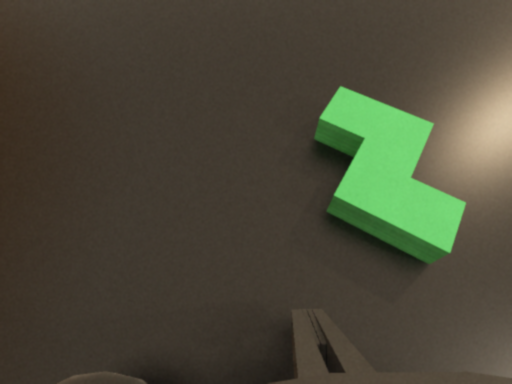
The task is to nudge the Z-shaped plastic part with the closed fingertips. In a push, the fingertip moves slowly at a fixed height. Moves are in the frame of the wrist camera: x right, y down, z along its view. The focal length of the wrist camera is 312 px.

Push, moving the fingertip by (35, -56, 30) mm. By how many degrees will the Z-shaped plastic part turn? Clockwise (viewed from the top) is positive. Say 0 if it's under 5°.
0
